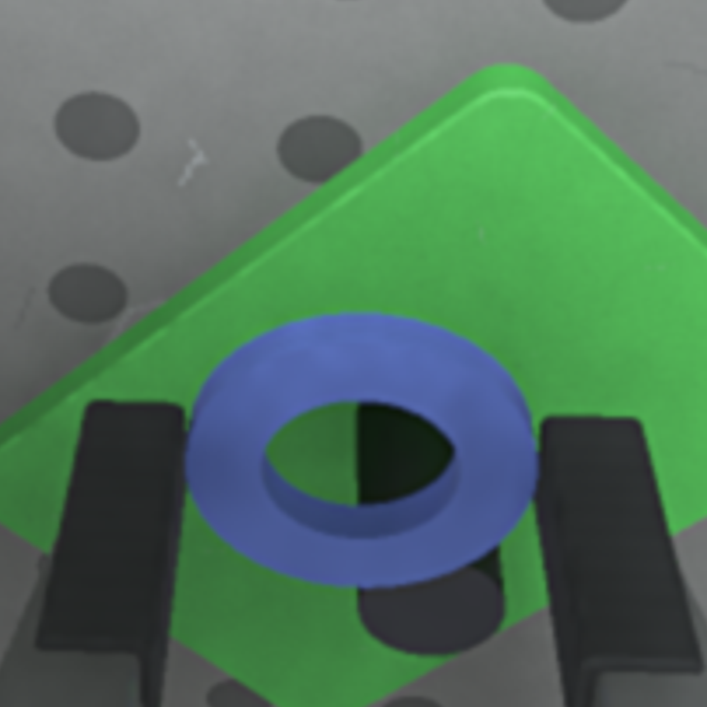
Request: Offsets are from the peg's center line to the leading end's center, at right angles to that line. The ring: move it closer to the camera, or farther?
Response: Farther
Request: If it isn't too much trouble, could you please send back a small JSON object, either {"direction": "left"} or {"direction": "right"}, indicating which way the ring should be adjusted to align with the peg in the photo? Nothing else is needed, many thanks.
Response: {"direction": "right"}
